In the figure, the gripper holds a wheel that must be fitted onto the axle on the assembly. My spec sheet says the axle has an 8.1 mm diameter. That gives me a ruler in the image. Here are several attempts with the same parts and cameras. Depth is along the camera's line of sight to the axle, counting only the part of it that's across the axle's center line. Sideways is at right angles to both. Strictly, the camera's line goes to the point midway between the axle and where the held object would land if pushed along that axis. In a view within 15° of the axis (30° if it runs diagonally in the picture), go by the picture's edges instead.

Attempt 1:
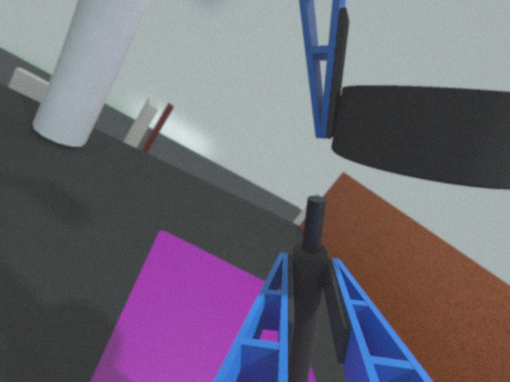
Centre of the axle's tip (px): (317, 198)
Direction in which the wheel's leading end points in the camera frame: [-0.09, 0.94, 0.34]
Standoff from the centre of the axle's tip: 19.3 mm

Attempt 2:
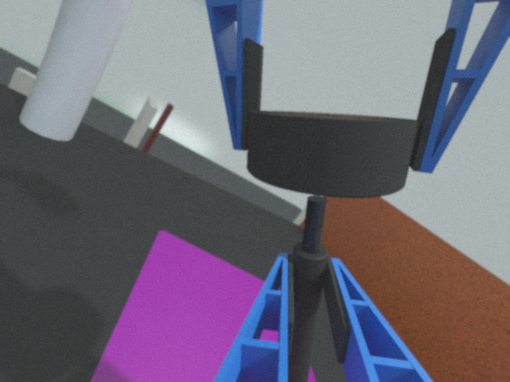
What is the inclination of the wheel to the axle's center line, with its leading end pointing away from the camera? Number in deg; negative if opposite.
0
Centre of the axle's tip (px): (317, 198)
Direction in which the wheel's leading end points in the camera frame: [-0.04, 0.94, 0.33]
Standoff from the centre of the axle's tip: 11.2 mm
